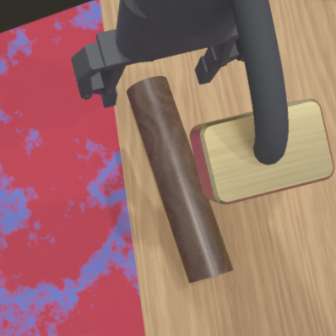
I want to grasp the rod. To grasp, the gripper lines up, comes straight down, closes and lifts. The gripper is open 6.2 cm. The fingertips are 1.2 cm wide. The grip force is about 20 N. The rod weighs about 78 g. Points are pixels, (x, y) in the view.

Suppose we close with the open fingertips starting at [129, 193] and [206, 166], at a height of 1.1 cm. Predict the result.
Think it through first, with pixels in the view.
Way in: clear.
The fingers overlap it by 2.2 cm from their tips.
Width at the pads: 3.2 cm
Once gripped, the pads press on it head-on.
Weight: about 78 g
Center of mass: [177, 177], 0.1 cm horizontally from the middle of where it's gripped
The pads can hold that.
Answer: It's held firmly, and lifts cleanly.
